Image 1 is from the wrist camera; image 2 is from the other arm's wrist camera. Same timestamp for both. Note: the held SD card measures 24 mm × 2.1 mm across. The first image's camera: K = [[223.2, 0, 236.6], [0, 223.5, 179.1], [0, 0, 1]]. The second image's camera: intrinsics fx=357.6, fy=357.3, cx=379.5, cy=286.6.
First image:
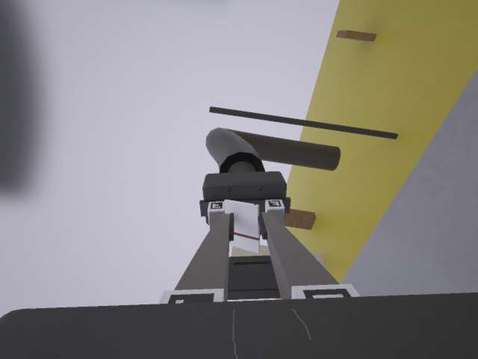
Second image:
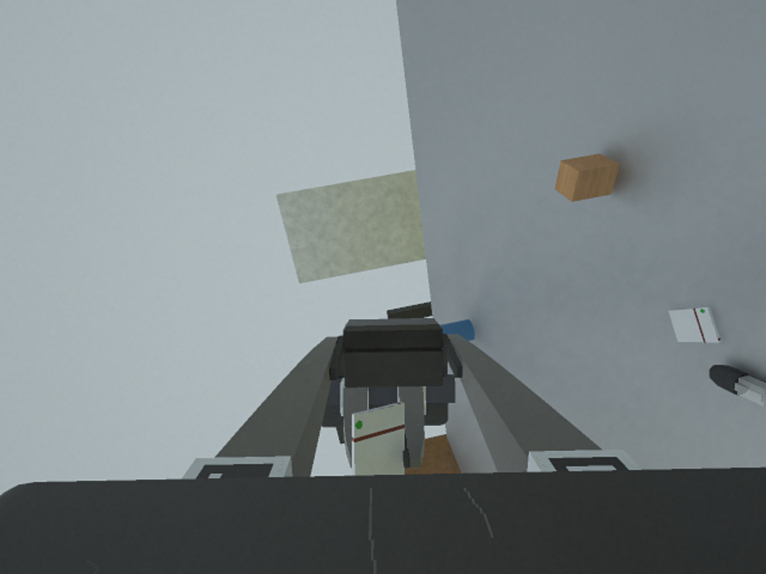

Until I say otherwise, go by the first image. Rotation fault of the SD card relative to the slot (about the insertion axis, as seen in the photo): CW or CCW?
CW
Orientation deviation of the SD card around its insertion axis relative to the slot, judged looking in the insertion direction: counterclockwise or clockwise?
clockwise
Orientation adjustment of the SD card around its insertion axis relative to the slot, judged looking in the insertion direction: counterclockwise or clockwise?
counterclockwise
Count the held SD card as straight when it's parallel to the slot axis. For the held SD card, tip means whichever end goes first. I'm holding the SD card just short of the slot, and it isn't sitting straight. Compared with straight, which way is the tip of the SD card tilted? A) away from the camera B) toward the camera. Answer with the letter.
B
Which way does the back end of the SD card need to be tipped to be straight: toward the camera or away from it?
The back end needs to be tipped toward the camera.
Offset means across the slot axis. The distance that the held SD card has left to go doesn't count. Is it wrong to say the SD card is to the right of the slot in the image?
Yes
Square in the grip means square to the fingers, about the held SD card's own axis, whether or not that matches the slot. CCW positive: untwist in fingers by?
+32°
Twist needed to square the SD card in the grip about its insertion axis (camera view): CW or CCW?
CCW
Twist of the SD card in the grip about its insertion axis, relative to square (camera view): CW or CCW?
CW
